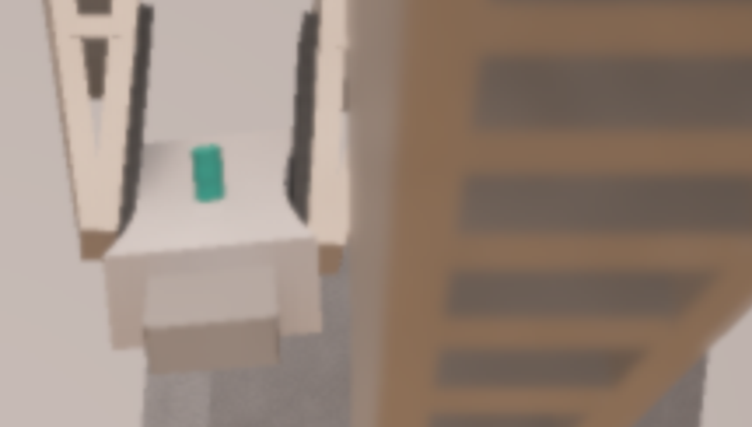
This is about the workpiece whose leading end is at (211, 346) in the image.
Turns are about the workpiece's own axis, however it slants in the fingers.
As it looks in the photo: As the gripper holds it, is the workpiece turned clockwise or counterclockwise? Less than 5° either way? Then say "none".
Counterclockwise
